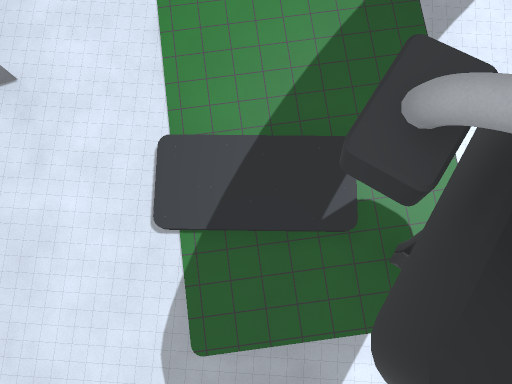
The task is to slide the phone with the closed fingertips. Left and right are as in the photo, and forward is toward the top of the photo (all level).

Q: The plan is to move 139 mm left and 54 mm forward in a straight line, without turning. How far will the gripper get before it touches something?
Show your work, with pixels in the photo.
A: Path of the gripper's tip: [399, 256] to [197, 179]
Height above the table: 4 mm to 4 mm
After 33 mm, a finger hits the phone at [354, 225].
Answer: About 33 mm
